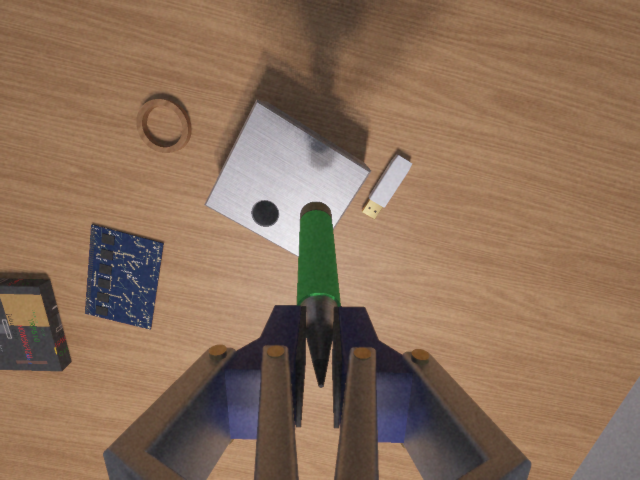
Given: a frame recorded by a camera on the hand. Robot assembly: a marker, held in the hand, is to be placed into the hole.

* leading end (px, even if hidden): (315, 214)
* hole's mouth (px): (265, 213)
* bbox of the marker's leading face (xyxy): [301, 202, 329, 225]
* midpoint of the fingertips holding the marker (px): (319, 335)
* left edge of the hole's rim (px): (252, 213)
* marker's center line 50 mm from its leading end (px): (317, 277)
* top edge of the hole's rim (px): (264, 201)
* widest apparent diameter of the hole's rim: 26 px
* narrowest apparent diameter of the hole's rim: 24 px
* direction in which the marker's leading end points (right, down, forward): [-0.03, -0.59, 0.81]
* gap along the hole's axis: 48 mm
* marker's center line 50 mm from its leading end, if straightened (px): (313, 247)
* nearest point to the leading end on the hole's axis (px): (251, 236)
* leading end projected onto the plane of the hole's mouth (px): (317, 194)
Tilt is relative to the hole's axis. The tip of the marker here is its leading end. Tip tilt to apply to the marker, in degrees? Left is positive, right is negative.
-2°
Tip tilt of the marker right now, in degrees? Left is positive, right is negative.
+2°
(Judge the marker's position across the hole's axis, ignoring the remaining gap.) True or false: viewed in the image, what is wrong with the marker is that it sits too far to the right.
True
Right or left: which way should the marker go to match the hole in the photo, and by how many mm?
Left, 35 mm
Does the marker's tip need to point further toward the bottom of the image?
Yes
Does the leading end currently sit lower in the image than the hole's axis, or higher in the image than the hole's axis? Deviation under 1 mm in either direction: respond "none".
higher
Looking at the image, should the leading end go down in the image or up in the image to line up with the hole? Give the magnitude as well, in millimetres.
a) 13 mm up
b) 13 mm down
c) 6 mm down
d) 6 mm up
b
